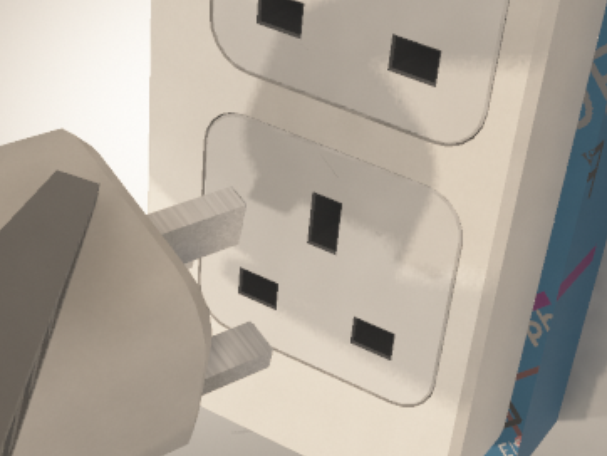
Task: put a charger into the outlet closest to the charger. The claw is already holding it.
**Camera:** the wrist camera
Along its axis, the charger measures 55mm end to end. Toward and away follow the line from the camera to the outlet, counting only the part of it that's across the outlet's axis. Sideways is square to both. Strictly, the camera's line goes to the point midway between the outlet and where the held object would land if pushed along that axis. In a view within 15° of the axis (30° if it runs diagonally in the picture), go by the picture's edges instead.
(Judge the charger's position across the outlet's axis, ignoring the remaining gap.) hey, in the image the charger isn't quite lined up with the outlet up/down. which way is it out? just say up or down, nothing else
up
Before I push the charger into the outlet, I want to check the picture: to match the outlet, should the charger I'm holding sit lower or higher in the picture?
lower
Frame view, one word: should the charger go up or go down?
down
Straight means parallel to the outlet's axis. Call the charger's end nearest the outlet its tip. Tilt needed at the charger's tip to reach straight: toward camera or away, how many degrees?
Away, 18°
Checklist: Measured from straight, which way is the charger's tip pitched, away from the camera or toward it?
The tip is pitched 18° toward the camera.
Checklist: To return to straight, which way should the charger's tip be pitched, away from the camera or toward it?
The tip should be pitched 18° away from the camera.
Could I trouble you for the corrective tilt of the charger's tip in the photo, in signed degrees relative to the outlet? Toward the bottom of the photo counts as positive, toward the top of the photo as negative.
-15°
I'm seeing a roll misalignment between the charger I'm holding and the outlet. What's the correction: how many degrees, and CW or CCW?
13° CCW
